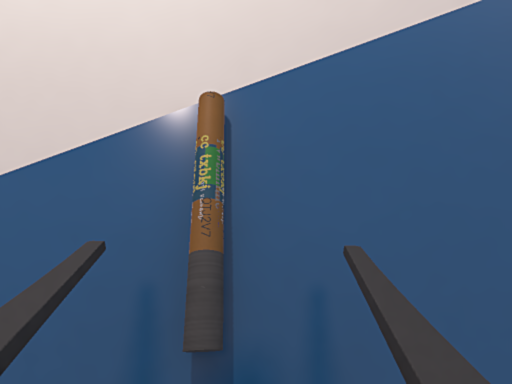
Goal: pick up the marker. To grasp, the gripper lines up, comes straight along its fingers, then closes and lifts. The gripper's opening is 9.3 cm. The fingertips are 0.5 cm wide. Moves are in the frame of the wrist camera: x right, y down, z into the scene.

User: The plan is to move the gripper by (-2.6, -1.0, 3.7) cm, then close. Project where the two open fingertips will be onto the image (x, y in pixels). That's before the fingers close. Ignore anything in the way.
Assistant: (89, 212) and (273, 215)

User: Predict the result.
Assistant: It's held firmly, and lifts cleanly.
